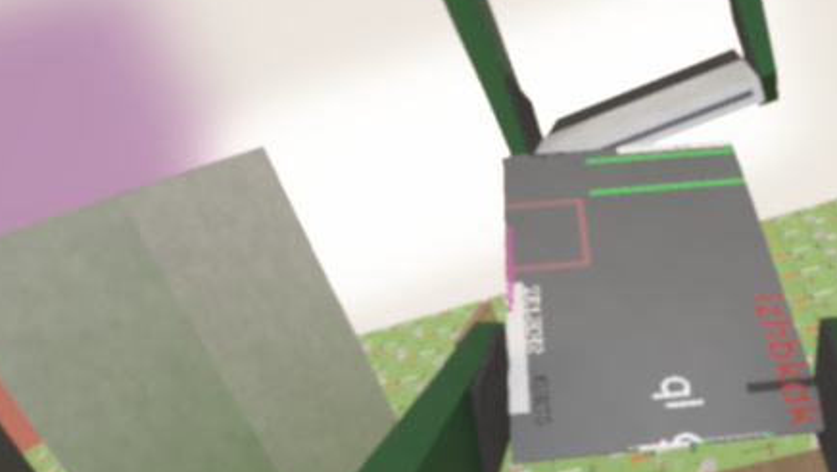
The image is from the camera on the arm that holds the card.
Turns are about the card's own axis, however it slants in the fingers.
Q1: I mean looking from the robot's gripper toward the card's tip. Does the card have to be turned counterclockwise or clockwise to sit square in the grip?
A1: counterclockwise
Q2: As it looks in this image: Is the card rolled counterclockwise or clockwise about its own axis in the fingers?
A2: clockwise
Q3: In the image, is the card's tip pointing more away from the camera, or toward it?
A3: away
